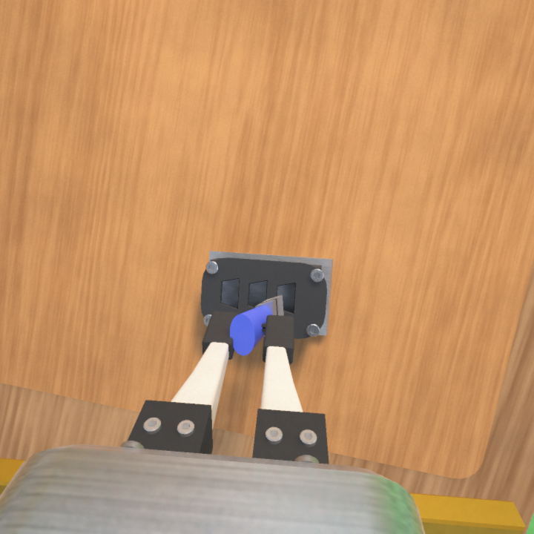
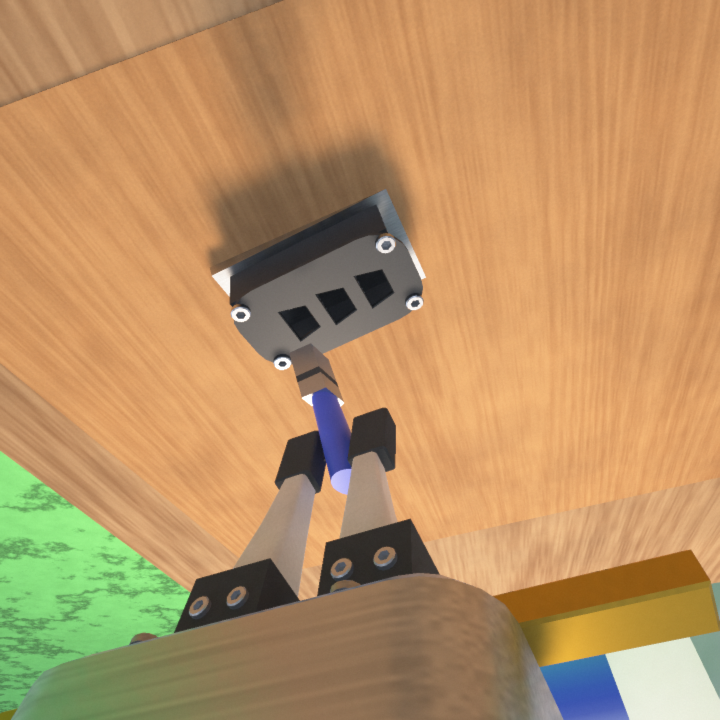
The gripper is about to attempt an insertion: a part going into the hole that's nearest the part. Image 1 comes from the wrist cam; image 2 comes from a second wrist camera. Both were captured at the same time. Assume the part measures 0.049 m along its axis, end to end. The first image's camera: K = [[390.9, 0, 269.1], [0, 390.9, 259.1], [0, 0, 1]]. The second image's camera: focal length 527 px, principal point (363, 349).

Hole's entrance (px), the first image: (285, 297)
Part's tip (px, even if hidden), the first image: (275, 309)
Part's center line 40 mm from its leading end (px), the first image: (249, 329)
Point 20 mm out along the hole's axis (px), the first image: (281, 305)
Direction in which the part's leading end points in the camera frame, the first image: [0.25, -0.05, 0.97]
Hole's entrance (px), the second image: (301, 321)
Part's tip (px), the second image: (310, 356)
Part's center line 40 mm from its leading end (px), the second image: (342, 455)
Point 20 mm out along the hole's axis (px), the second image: (307, 361)
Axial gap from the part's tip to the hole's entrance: 0.0207 m
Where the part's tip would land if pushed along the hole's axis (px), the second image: (304, 315)
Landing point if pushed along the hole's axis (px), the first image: (280, 301)

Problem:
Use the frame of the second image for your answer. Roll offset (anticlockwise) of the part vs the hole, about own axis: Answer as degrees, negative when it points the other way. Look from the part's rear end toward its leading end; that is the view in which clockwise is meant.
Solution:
8

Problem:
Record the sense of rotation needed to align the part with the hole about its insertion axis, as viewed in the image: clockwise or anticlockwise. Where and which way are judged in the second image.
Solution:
clockwise

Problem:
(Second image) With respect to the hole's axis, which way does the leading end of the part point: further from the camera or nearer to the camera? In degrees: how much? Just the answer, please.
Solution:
Further, 1°

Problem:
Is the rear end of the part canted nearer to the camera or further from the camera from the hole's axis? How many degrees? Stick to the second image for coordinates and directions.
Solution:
Nearer, 1°

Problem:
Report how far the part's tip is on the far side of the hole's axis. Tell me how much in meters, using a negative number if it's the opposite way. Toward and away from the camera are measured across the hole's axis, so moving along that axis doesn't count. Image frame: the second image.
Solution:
-0.0028

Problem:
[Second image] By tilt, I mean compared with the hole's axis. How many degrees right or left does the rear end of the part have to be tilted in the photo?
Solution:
6° left.

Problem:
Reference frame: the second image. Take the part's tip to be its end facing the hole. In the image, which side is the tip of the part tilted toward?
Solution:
Left

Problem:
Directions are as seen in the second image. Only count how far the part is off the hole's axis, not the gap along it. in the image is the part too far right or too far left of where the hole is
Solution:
too far right

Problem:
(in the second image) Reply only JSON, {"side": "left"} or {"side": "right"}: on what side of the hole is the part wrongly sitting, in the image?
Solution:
{"side": "right"}
